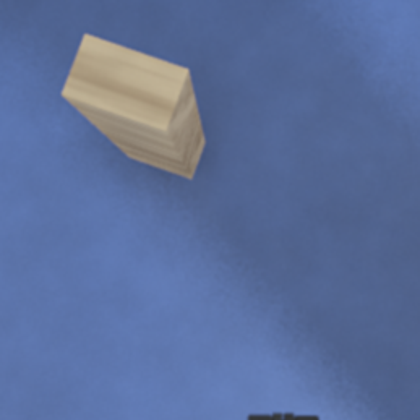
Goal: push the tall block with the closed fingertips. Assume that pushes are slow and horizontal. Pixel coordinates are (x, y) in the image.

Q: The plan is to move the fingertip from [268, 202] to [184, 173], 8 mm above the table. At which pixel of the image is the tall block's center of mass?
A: [151, 124]

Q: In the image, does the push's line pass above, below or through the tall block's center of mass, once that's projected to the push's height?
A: Below it

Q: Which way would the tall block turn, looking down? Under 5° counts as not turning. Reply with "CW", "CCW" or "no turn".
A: CW
